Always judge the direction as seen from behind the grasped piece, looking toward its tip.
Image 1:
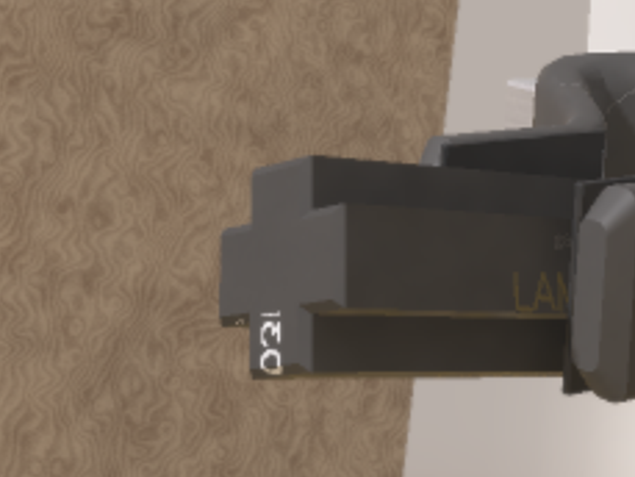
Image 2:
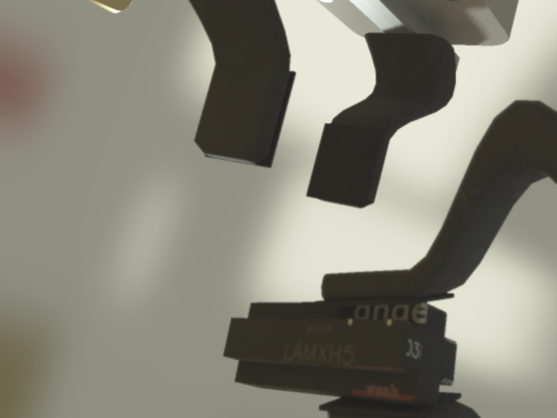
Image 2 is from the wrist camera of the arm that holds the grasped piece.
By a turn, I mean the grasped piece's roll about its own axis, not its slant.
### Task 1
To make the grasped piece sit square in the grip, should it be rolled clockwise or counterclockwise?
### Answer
counterclockwise

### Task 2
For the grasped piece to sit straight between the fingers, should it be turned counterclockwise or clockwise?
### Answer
counterclockwise

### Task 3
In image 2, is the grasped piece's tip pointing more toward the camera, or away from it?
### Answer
away
